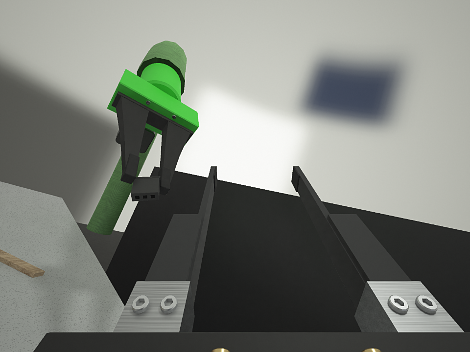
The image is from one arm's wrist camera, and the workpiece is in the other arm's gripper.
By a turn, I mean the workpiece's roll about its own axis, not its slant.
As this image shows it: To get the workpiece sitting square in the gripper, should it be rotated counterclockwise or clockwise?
Clockwise
